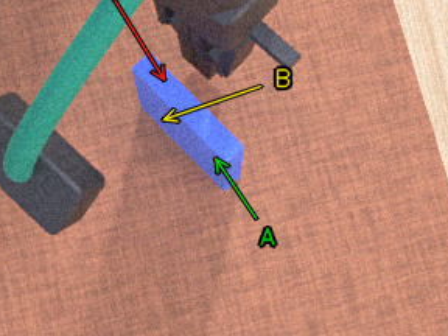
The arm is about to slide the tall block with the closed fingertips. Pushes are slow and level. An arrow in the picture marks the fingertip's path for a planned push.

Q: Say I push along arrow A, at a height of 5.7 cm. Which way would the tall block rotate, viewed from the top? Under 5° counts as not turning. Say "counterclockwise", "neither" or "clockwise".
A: neither
